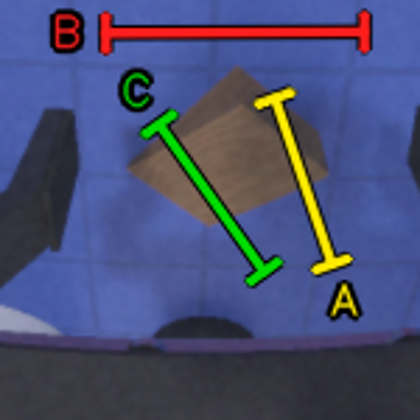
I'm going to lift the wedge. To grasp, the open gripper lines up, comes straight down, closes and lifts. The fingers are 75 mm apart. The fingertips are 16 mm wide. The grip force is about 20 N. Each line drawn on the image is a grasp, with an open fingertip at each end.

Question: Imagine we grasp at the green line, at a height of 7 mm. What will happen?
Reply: It slips out of the fingers as they lift.
